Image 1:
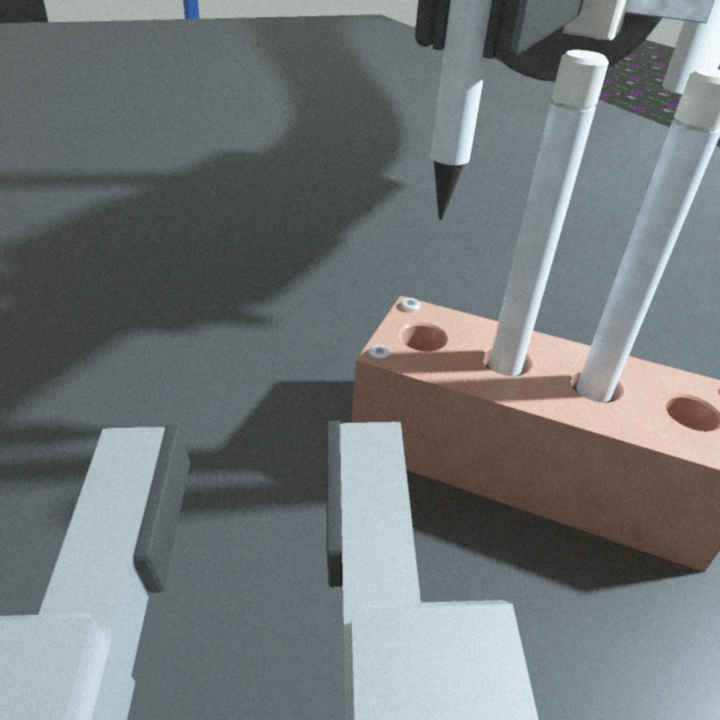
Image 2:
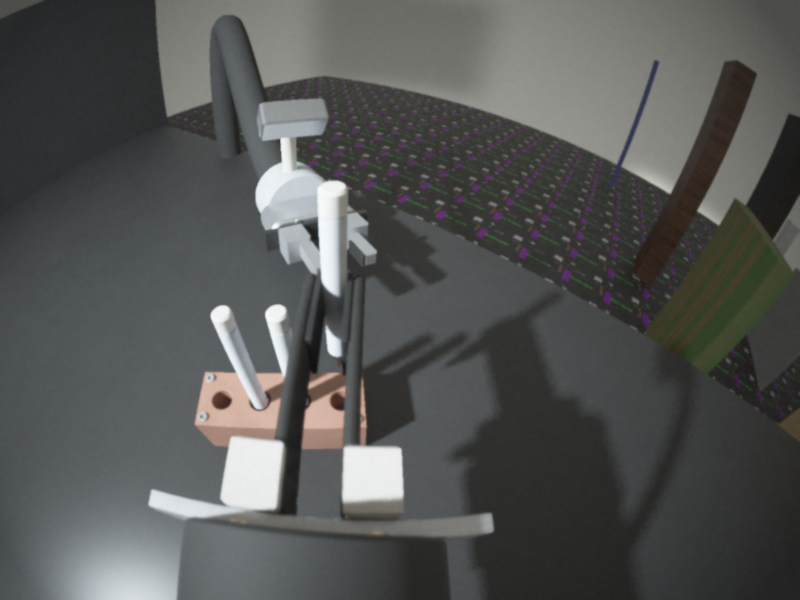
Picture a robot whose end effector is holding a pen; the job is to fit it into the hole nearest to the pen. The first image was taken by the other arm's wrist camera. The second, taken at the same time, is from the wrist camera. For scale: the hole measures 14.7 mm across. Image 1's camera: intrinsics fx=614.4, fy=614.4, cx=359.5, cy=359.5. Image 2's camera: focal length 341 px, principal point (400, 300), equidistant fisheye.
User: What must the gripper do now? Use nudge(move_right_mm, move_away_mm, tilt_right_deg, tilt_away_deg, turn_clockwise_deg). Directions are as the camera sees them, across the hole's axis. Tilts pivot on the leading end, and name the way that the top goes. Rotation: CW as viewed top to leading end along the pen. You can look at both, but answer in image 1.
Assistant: nudge(0.1, 0.0, 0, 0, 0)

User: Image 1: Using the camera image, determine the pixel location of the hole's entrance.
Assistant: (423, 336)

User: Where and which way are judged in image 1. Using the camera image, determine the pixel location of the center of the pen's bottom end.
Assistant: (440, 219)

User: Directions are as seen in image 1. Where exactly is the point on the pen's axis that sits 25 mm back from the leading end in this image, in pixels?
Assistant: (453, 130)

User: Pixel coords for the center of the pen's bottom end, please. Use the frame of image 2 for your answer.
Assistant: (339, 366)

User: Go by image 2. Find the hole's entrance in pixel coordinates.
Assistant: (341, 400)

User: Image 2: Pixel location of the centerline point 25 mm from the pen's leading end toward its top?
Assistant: (337, 339)

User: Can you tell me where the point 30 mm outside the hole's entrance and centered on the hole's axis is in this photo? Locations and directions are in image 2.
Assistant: (339, 377)

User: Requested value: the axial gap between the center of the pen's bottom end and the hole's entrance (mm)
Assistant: 41

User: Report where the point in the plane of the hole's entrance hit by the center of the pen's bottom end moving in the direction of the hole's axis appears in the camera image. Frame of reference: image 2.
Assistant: (341, 400)

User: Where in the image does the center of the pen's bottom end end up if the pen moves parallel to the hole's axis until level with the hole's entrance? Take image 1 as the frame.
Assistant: (422, 336)
